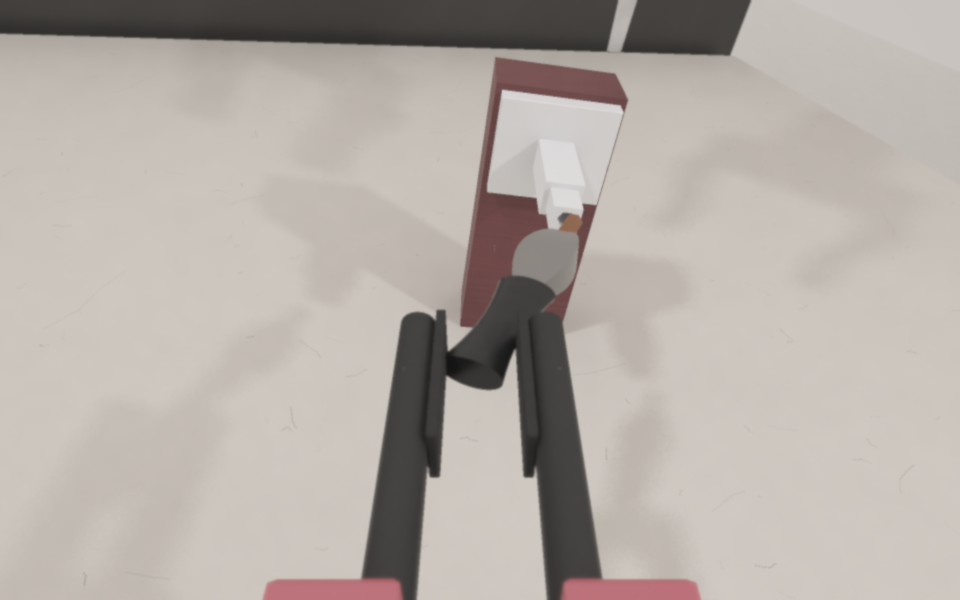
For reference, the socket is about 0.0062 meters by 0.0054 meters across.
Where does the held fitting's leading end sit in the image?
[574, 220]
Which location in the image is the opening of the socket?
[565, 219]
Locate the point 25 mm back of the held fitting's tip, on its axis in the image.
[548, 257]
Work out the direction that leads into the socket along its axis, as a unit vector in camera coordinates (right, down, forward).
[0.00, -0.63, 0.77]
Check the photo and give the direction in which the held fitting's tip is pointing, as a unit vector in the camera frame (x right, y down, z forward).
[0.41, -0.52, 0.75]
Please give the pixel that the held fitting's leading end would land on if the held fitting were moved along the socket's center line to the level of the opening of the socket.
[570, 202]
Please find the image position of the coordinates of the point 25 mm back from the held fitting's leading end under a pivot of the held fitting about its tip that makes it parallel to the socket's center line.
[584, 267]
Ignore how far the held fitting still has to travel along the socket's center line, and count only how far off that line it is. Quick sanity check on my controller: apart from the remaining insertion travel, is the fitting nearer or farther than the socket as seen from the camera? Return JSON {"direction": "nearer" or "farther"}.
{"direction": "nearer"}
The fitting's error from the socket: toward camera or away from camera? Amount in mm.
Toward camera, 5.9 mm.
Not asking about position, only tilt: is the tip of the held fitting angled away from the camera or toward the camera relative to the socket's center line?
away
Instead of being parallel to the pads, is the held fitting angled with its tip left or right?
right
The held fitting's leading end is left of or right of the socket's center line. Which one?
right
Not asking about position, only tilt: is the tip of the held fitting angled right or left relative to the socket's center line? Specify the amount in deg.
22° right
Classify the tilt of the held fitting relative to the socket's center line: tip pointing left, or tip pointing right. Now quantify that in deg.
22° right
